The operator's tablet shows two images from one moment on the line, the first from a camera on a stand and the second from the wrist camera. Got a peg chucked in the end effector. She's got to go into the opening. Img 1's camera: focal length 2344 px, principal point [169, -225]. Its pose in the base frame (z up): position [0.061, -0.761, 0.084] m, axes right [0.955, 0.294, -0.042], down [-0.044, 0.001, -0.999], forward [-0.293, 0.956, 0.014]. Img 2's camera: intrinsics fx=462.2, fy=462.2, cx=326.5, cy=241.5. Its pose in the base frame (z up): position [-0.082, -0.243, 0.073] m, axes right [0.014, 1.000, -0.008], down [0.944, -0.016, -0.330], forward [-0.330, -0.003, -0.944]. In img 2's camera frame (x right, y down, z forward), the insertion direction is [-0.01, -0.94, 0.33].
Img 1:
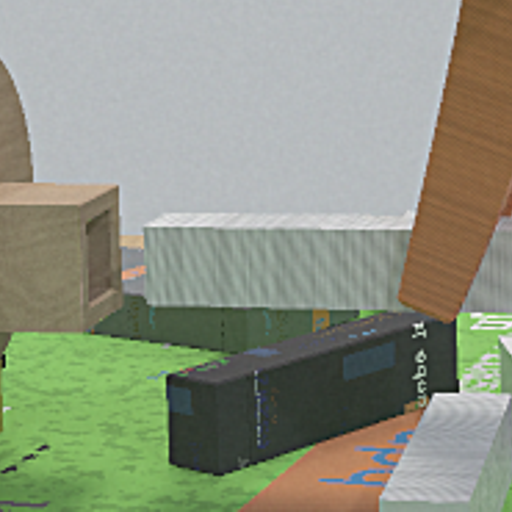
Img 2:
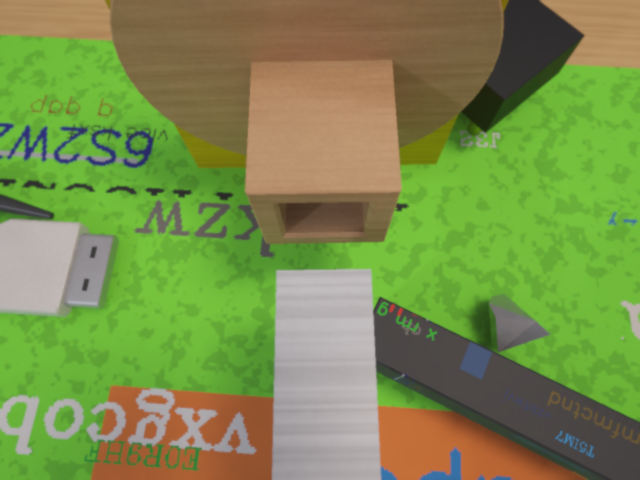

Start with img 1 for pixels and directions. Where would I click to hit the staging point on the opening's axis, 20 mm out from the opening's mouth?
[183, 258]

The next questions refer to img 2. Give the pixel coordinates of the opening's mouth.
[324, 221]

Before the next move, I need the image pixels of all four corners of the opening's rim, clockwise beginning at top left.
[277, 205], [370, 203], [363, 235], [285, 236]

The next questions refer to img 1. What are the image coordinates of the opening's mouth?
[101, 256]

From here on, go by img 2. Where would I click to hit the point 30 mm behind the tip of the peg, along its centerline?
[326, 439]

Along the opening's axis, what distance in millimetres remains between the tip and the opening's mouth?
13.4 mm

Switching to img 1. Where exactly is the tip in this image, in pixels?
[156, 258]

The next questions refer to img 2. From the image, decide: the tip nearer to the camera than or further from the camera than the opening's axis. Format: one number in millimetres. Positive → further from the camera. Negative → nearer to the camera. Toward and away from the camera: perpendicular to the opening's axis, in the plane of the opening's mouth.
0.0

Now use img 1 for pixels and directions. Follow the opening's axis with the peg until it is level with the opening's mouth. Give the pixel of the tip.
[101, 257]

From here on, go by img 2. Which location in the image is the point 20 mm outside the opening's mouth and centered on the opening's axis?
[325, 313]

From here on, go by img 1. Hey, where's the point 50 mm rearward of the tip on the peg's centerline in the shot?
[368, 261]

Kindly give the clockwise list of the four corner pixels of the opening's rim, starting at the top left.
[87, 224], [112, 210], [115, 288], [90, 304]

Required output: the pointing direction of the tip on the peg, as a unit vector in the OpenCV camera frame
[-0.96, 0.04, 0.29]

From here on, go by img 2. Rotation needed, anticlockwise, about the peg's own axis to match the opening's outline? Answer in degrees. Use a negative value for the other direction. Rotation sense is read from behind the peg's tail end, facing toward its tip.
0

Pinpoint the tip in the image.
[324, 281]

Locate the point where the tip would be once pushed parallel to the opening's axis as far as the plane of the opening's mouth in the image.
[323, 221]

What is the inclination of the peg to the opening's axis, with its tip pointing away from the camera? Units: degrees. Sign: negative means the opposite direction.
0
